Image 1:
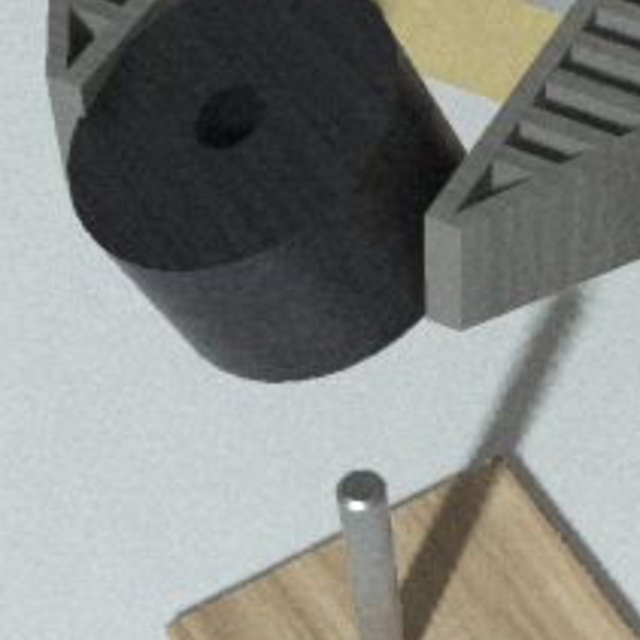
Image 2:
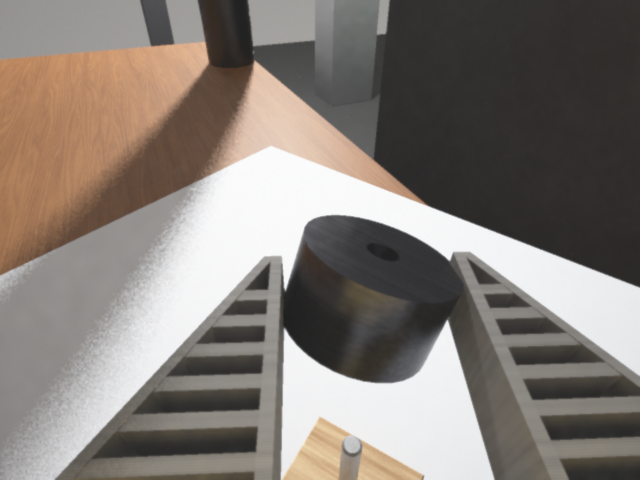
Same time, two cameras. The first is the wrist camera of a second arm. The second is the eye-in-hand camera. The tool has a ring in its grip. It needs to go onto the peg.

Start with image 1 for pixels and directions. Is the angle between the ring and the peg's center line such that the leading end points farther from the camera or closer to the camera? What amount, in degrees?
farther, 1°

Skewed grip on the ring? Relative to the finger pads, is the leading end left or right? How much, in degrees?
right, 16°

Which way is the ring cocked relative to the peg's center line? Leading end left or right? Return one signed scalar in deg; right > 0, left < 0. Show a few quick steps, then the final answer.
Leading end at [321, 238]
10 mm back along its center line: [276, 179]
If it were straight, that would be at [311, 170]
The difference has a component of 35.8 px left
At about 10.25 px/mm, that's 35.8 / 10.25 = 3.5 mm
Its top leans asin(3.5 / 10) = 20° that way, so its leading end points right
So: 20

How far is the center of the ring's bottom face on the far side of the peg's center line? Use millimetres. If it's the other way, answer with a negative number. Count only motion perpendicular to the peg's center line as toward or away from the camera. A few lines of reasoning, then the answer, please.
Image 1: leading end at [321, 238], peg at [360, 486]
Image 2: leading end at [353, 325], peg at [352, 444]
Let g be the gap along the axis, d the offset away from image 1's camera, and s the offset to the right in image 1
s ≈ -0.5 mm
In image 1 it looks 25.6 mm out along the axis: 0.58 g + 0.82 d = 25.6
In image 2 it looks 24.2 mm out along the axis: 0.42 g - 0.61 d - 0.67 s = 24.2
Solving: g = 50.4 mm, d = -4.4 mm
So: -4.4

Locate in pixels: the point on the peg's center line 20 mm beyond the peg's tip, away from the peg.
[346, 387]

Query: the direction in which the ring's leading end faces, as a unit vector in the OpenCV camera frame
[0.31, 0.40, 0.87]

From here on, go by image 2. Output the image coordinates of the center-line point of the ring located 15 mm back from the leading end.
[375, 271]

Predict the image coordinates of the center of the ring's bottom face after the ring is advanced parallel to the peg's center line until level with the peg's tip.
[343, 431]

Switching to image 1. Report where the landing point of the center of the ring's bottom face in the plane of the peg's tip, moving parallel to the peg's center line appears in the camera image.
[361, 516]
